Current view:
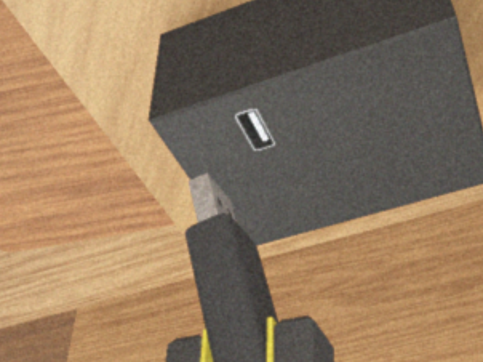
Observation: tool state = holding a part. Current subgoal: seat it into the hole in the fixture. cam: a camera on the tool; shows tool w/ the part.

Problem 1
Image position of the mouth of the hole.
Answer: (255, 130)
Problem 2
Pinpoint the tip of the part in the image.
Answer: (209, 190)
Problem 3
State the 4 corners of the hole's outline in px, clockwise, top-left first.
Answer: (235, 115), (255, 108), (274, 144), (255, 150)
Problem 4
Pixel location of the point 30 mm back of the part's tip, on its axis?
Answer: (242, 319)
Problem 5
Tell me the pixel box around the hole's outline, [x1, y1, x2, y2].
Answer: [235, 108, 274, 150]
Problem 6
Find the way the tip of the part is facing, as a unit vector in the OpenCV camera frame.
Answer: [-0.25, -0.80, 0.55]
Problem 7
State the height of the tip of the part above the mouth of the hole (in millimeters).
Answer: 32.0 mm
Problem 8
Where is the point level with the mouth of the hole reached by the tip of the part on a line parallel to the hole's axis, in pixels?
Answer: (214, 92)
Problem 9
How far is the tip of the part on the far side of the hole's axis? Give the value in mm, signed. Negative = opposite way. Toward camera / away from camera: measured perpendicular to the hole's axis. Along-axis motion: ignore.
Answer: -11.5
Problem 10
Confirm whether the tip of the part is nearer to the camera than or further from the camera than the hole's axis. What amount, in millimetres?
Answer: Nearer, 11.5 mm
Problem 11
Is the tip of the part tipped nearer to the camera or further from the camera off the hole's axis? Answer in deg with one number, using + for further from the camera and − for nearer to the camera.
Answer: -7
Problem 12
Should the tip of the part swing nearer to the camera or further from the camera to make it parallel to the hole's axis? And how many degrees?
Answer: Further, 7°
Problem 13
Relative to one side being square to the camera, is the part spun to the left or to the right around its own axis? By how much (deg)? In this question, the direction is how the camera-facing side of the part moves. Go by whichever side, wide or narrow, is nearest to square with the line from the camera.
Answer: Left, 16°
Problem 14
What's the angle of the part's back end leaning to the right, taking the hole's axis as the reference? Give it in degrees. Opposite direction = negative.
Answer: +13
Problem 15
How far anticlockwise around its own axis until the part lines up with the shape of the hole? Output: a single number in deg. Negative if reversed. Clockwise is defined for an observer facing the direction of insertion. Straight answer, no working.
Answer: 0
